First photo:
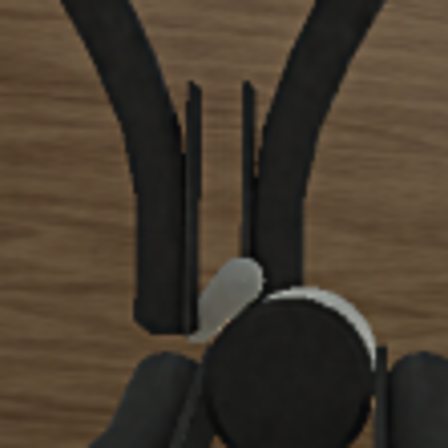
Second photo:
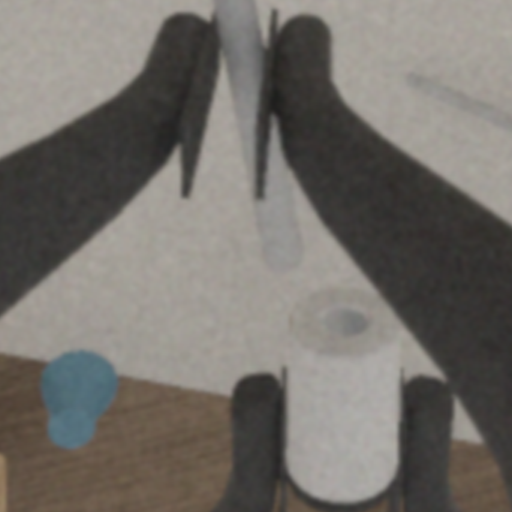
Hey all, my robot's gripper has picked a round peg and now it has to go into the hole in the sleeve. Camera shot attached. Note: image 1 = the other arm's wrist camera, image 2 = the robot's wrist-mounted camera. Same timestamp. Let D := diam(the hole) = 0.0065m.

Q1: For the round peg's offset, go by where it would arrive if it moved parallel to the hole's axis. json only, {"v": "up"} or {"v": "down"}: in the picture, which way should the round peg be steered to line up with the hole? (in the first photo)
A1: {"v": "down"}
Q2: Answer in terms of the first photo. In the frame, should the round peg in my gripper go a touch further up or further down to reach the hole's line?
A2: down
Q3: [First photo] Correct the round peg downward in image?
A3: Yes
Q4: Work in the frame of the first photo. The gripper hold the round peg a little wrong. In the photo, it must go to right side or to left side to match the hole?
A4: Right side
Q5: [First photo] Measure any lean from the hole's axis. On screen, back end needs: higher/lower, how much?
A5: Higher, 8.5°
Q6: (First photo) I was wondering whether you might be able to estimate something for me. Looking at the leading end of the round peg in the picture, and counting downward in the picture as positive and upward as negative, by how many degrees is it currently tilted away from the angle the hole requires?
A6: -8.5°
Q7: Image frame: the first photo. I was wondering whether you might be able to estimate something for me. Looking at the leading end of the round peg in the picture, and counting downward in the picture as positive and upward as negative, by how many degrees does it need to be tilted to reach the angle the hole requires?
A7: +8.5°
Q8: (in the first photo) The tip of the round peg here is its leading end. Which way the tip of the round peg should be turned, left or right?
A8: It should be turned to the left.
